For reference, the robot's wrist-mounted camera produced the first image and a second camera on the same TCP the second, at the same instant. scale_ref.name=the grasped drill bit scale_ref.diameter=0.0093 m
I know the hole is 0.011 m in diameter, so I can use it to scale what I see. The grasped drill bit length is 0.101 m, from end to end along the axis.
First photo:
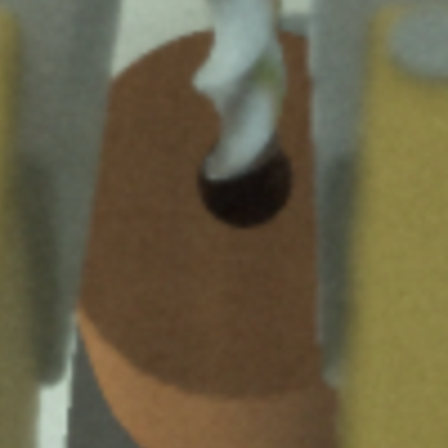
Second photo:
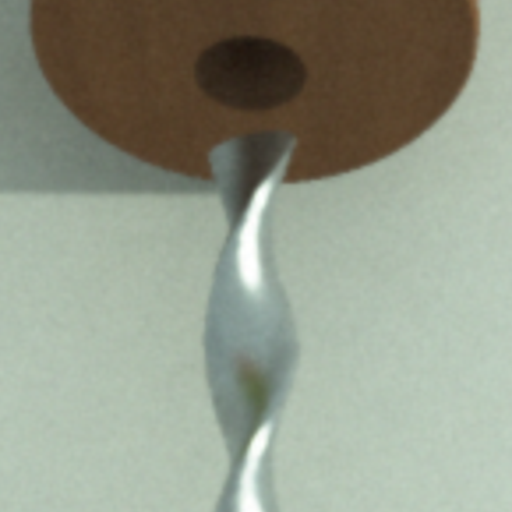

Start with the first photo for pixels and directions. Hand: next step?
It's lined up and straight, so slide it straight in.
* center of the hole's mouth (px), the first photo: (245, 178)
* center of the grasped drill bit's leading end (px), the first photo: (242, 154)
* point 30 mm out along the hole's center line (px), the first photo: (240, 68)
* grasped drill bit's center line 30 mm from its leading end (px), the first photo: (237, 37)
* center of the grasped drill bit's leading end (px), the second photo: (252, 147)
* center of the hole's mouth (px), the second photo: (250, 75)
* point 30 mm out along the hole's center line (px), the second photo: (249, 376)
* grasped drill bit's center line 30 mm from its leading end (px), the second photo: (251, 450)
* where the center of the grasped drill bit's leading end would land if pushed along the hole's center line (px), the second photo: (252, 75)
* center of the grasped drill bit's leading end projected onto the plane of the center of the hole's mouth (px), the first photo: (243, 178)
